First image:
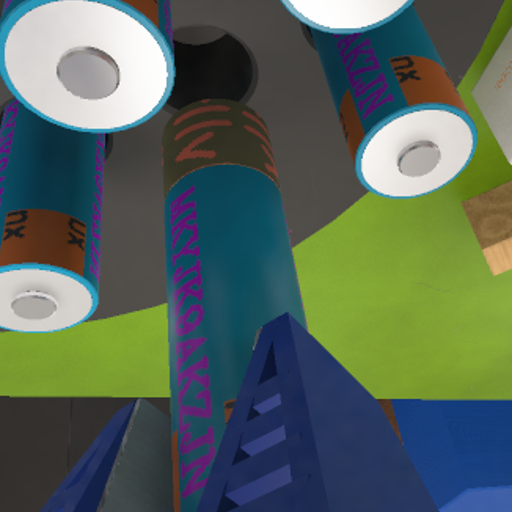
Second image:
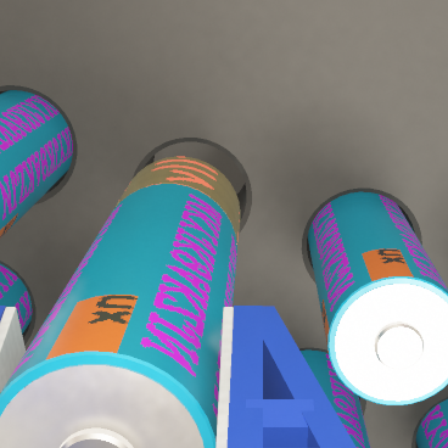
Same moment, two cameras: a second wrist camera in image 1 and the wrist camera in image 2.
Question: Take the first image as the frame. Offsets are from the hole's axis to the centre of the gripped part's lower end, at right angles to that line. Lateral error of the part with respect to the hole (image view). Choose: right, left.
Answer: Right
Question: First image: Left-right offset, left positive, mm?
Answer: -1.3 mm
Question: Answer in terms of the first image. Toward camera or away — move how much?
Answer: 1.5 mm toward the camera.
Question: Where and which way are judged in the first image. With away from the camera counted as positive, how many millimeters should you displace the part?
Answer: -1.5 mm
